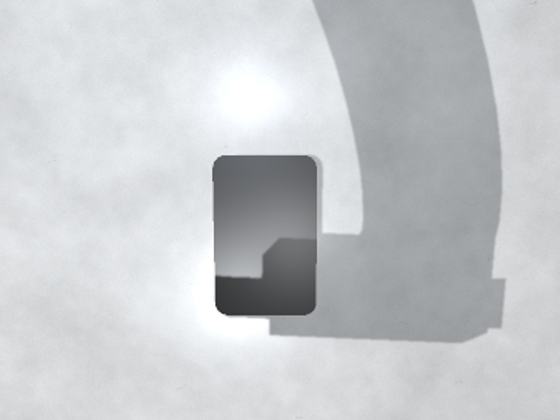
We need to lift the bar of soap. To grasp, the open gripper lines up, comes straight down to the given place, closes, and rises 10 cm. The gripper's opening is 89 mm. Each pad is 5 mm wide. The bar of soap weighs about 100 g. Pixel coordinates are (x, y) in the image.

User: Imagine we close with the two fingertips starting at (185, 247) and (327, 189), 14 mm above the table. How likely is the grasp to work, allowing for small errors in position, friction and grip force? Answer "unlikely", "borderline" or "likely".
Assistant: likely
